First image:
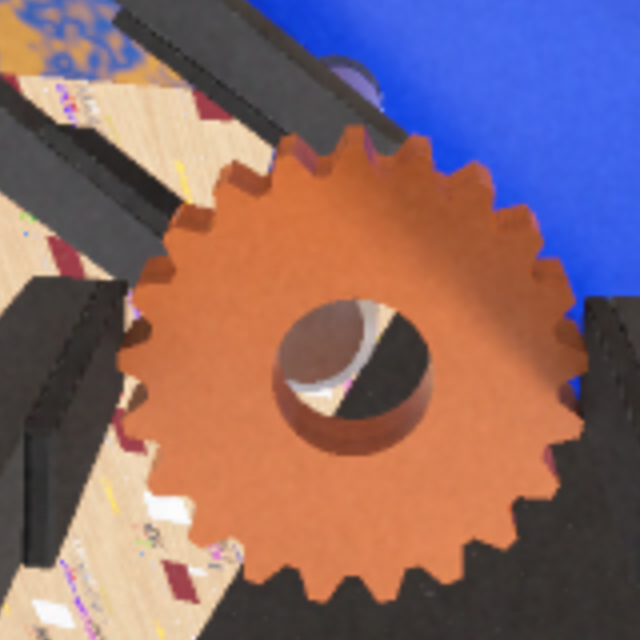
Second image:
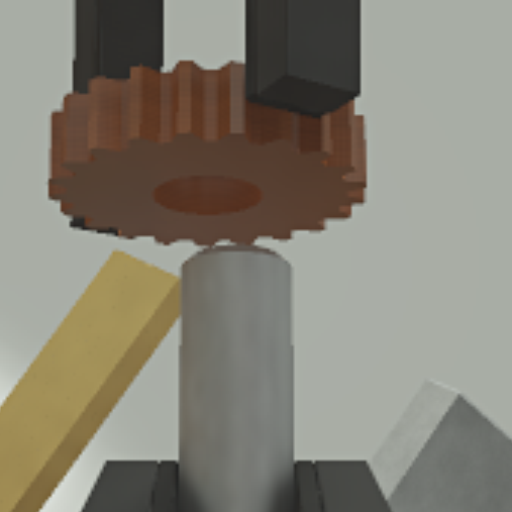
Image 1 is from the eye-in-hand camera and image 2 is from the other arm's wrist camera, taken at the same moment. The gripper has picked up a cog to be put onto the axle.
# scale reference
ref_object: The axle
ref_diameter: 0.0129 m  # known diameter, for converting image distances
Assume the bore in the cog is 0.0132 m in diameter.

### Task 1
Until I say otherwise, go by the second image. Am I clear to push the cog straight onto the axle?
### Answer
No. Shift the cog 3.4 mm to the right and 3.0 mm toward the viewer. Then guide it straight on.
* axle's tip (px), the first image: [306, 328]
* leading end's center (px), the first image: [354, 345]
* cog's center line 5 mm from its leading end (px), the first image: [353, 364]
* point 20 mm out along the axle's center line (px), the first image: [297, 404]
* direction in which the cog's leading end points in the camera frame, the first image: [-0.01, -0.11, 0.99]
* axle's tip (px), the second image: [236, 258]
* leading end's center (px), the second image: [207, 195]
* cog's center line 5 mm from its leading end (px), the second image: [207, 157]
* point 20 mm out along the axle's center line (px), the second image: [236, 100]
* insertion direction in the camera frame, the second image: [0.00, 0.95, -0.32]
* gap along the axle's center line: 8.9 mm
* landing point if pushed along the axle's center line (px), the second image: [207, 266]
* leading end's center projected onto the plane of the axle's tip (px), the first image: [355, 314]
